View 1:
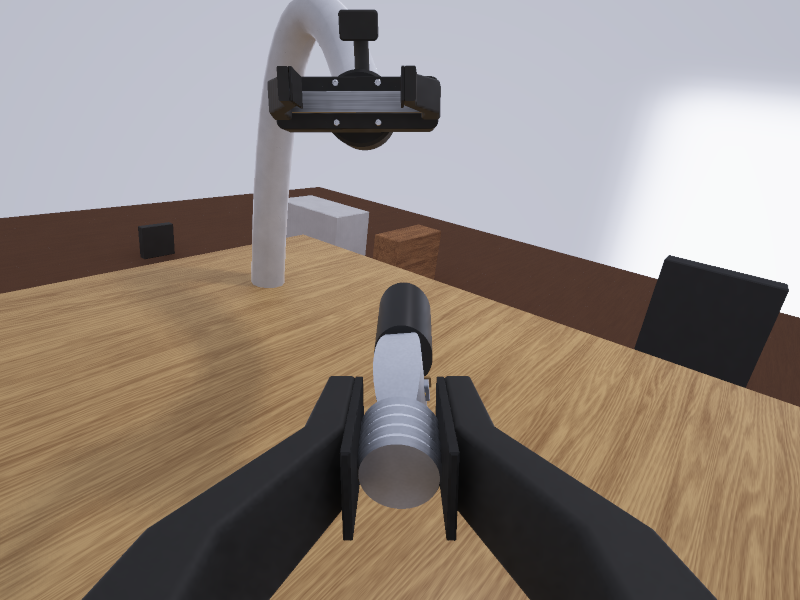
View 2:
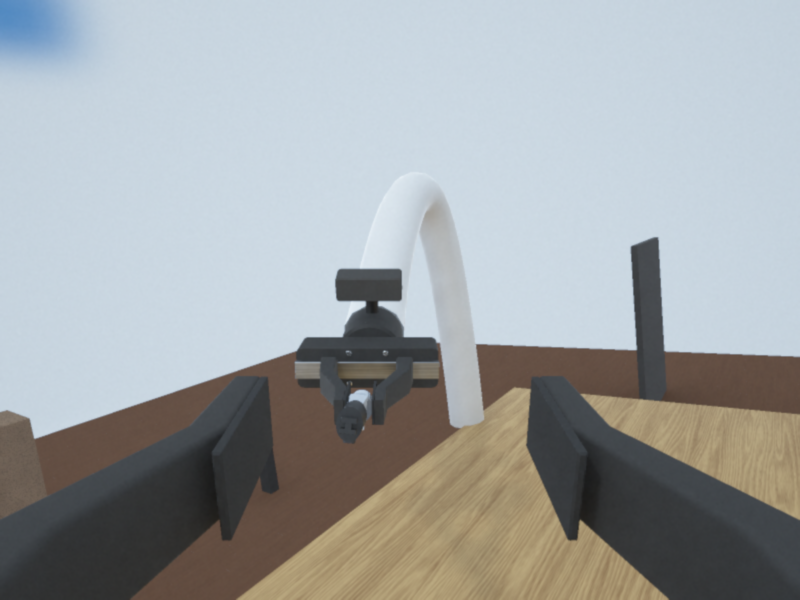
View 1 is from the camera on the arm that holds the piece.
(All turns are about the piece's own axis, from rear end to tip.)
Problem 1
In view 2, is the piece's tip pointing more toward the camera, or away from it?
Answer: toward

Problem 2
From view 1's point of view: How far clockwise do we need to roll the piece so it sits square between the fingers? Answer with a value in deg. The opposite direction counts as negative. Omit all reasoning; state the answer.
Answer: 6
